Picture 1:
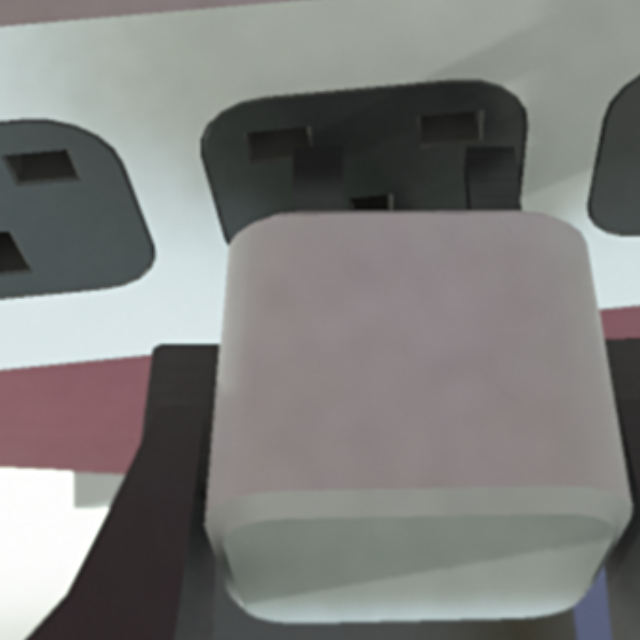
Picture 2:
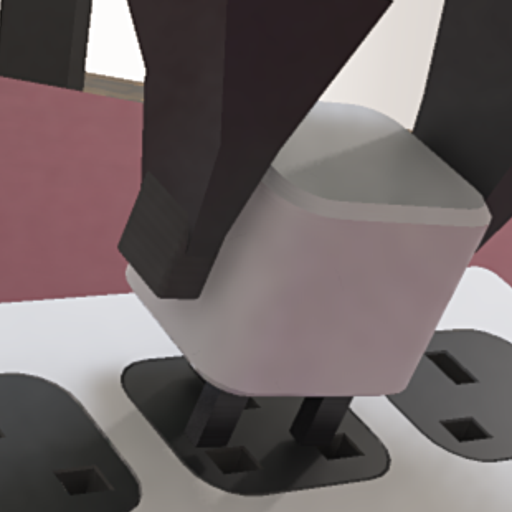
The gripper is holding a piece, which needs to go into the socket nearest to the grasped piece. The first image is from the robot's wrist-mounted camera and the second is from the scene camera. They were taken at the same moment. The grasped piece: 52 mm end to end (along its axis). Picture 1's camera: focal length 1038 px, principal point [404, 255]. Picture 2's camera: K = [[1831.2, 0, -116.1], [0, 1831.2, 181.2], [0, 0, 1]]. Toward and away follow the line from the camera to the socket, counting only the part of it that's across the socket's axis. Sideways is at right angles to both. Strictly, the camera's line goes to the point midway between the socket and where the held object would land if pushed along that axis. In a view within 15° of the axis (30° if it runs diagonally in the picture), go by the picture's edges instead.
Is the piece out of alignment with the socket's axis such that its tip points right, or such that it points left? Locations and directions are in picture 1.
right

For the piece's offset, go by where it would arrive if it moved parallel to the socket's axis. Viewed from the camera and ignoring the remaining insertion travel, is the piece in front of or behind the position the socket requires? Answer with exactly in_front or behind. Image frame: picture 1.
behind

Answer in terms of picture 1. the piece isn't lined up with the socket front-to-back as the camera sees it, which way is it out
back, away from the camera

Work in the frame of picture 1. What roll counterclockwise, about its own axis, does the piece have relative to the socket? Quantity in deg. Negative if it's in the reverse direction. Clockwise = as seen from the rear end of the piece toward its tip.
-3.3

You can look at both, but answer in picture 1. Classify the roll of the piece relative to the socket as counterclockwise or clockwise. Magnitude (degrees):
clockwise, 3.3°

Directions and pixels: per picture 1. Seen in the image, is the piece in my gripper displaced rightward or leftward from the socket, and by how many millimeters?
Rightward, 4.2 mm

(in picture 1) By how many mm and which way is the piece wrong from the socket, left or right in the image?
4.2 mm right
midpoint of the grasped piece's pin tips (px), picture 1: [401, 200]
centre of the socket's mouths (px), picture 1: [369, 184]
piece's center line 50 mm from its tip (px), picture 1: [415, 556]
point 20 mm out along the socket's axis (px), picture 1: [382, 307]
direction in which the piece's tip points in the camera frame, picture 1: [-0.03, -0.81, 0.58]
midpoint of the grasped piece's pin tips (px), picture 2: [228, 406]
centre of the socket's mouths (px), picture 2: [254, 418]
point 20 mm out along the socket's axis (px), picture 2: [292, 324]
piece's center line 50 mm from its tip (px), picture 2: [341, 159]
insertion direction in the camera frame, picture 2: [-0.22, 0.85, 0.48]
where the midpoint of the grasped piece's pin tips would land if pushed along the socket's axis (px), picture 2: [226, 411]
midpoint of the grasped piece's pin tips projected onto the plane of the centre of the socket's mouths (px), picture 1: [401, 194]

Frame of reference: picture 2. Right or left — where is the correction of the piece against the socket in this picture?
Right

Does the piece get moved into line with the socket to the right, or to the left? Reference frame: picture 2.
right
